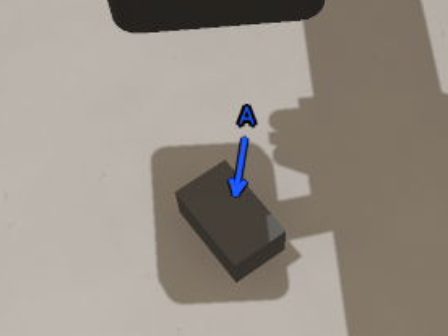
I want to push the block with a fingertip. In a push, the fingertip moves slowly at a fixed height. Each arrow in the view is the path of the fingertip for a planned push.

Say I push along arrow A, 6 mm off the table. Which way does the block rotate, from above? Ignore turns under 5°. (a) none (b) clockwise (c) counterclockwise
c
